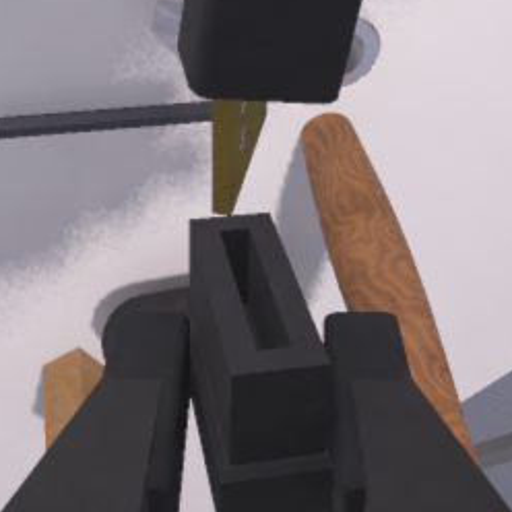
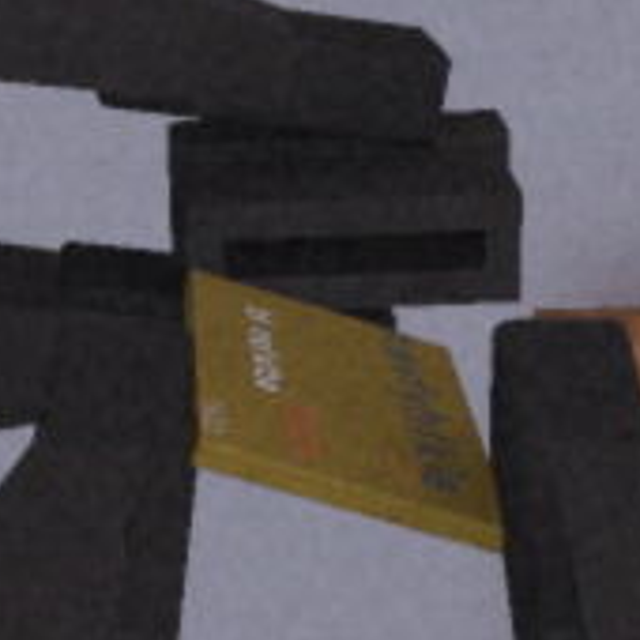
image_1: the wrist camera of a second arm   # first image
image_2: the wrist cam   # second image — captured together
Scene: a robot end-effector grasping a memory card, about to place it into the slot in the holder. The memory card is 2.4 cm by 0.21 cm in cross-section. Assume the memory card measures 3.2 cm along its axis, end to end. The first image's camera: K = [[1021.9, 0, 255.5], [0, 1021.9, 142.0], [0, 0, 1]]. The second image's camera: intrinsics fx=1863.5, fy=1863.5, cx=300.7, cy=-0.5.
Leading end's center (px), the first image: [242, 160]
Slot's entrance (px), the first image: [252, 284]
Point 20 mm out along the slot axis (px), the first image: [255, 145]
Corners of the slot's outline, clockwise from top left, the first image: [219, 230], [249, 228], [292, 346], [256, 350]
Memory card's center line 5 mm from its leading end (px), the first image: [242, 120]
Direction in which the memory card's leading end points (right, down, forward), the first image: [-0.02, 0.89, 0.46]
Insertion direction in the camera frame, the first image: [-0.02, 0.89, 0.46]
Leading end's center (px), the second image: [317, 318]
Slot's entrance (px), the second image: [355, 254]
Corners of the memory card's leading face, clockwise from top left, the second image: [191, 267], [447, 346], [439, 367], [183, 289]
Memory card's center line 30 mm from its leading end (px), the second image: [351, 486]
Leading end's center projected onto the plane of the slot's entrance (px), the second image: [299, 231]
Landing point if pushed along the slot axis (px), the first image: [239, 312]
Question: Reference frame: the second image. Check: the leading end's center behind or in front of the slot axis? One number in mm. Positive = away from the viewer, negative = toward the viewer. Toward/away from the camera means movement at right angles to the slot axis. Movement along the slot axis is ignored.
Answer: -3.8
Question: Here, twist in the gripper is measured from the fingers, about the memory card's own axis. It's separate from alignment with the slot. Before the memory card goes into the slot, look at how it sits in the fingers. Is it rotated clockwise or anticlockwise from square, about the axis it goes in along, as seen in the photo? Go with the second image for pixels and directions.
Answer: It's rotated clockwise from square.
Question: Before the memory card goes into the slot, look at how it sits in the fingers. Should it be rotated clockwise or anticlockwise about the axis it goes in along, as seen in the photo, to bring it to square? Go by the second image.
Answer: It should be rotated anticlockwise.
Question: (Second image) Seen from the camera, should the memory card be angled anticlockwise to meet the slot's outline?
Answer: Yes
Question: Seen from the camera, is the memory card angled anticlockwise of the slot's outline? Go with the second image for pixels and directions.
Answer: No
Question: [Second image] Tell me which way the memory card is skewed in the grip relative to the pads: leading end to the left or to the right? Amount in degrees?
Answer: Left, 5°
